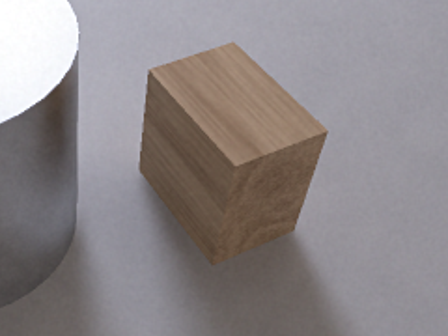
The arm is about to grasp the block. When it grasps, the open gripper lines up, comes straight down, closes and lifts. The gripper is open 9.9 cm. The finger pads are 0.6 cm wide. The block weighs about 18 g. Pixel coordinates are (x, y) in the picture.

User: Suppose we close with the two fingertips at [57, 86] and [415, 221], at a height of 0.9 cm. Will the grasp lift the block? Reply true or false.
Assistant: false
